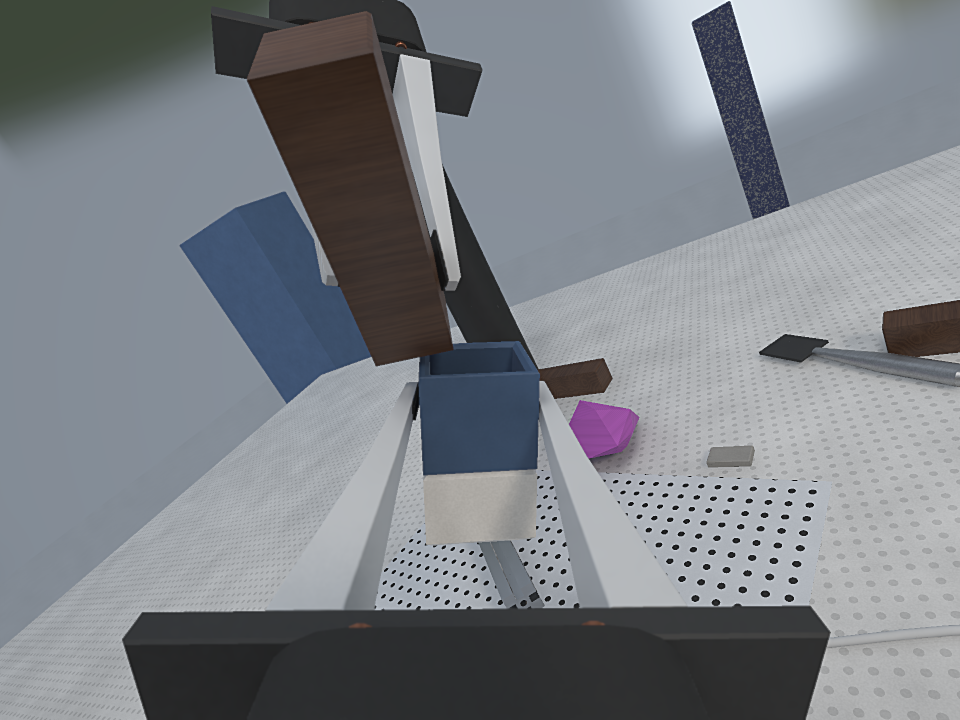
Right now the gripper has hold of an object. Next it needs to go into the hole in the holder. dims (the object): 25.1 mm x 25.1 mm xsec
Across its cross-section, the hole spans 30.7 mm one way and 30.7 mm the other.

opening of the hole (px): (474, 357)
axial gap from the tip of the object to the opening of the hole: 10 mm
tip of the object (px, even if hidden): (412, 332)
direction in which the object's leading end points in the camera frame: [0.15, 0.65, 0.74]
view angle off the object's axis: 46°
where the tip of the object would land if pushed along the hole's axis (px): (414, 360)
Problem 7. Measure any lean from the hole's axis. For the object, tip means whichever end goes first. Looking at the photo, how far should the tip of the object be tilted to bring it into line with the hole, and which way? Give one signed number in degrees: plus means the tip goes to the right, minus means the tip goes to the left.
-10°
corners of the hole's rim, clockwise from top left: (429, 346), (512, 343), (527, 369), (429, 373)
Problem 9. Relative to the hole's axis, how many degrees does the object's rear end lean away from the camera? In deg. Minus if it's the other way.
-31
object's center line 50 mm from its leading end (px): (367, 200)
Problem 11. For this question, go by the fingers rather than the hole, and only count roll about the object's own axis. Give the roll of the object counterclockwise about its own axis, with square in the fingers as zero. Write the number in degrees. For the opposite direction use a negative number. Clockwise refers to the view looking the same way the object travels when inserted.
-7
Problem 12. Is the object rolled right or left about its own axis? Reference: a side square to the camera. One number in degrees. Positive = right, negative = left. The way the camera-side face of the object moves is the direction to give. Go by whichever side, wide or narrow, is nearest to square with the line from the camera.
-9
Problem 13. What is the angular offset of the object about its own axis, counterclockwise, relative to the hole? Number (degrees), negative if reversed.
1
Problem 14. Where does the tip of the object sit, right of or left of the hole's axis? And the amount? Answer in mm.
left, 20 mm
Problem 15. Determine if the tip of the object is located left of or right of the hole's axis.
left
